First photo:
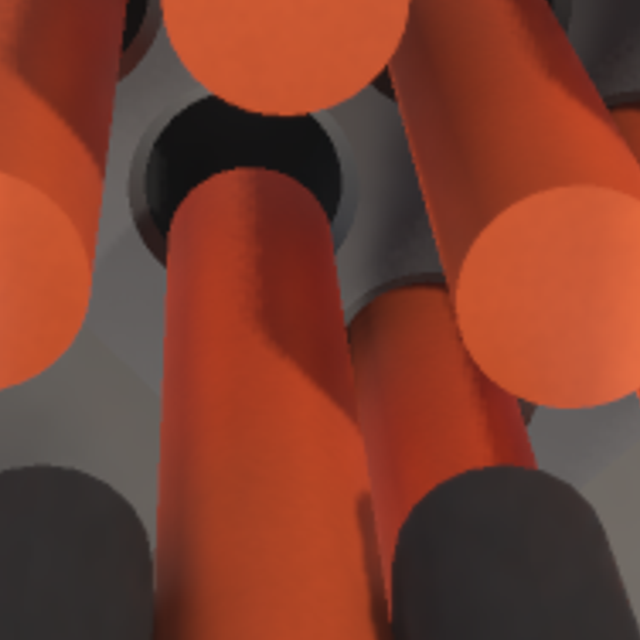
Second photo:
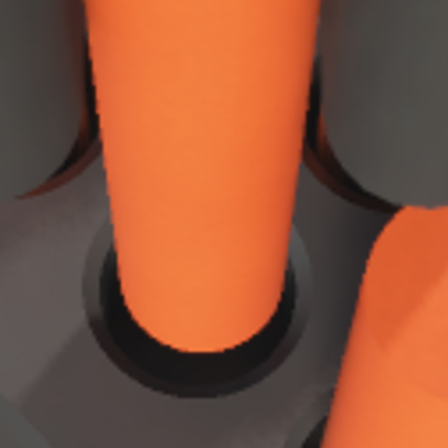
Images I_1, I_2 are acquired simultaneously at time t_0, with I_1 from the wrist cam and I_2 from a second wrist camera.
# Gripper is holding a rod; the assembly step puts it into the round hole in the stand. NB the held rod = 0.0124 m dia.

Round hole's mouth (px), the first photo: x=243, y=189
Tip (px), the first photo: x=250, y=245
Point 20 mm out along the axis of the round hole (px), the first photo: x=248, y=279
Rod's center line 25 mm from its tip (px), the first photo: x=257, y=377
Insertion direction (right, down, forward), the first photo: [0.00, -0.30, 0.95]
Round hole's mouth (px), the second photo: x=197, y=286
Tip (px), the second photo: x=202, y=272
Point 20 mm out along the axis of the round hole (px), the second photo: x=197, y=217
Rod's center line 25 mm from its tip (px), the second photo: x=202, y=176
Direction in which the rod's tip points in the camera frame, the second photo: [-0.08, 0.19, 0.98]
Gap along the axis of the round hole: 9.4 mm
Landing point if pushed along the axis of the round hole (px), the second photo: x=202, y=302
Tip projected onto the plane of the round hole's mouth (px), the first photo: x=247, y=204
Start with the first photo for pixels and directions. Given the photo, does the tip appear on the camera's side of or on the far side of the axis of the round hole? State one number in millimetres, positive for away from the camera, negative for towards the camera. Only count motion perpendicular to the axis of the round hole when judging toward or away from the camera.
+1.3
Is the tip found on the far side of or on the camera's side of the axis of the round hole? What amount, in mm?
1.3 mm to the far side
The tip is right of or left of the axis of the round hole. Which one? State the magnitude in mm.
0.3 mm right
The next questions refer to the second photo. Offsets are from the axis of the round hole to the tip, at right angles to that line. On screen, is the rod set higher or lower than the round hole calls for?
lower
